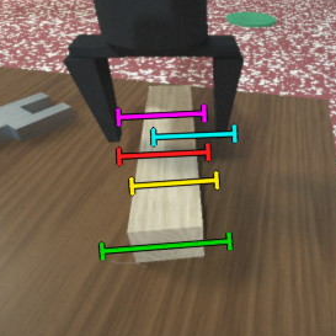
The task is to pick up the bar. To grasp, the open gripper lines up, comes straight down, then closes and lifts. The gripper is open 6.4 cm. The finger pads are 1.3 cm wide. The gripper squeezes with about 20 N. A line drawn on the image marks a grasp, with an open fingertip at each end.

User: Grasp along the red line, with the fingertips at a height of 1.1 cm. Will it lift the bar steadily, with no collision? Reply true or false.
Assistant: true
